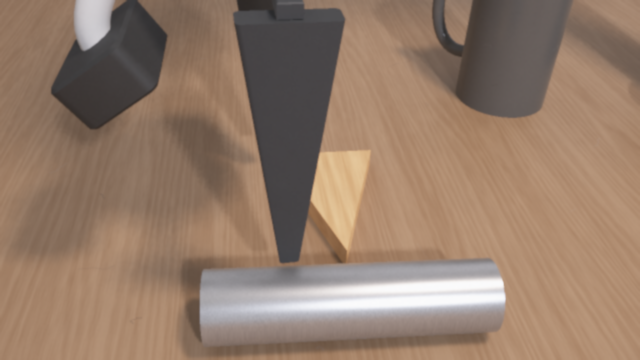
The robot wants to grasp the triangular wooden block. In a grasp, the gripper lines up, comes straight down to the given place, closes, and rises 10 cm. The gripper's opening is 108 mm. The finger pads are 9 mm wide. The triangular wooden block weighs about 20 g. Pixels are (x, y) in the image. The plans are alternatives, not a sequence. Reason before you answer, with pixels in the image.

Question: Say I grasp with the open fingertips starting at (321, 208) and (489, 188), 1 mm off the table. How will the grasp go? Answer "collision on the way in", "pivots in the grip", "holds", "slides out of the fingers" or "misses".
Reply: Way in: a finger hits the triangular wooden block at (320, 199).
Answer: collision on the way in

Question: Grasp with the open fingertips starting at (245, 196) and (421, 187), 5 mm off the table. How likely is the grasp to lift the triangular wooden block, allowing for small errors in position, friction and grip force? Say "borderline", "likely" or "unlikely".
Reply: Way in: clear.
The fingers overlap it by 8 mm from their tips.
Width at the pads: 41 mm
Once gripped, the pads press on it about 20° from head-on.
Weight: about 20 g
Center of mass: (330, 188), 1 mm horizontally from the middle of where it's gripped
The pads can hold that.
Answer: likely
